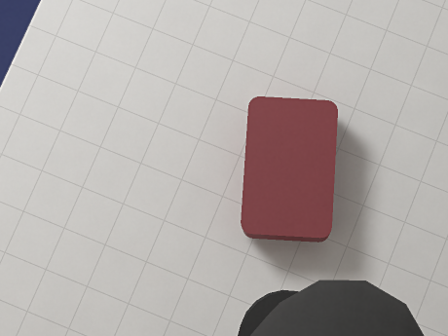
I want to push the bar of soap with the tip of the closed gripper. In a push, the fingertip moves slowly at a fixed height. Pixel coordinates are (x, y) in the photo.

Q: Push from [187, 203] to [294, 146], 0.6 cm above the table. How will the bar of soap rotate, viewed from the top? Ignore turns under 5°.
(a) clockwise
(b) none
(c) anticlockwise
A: a
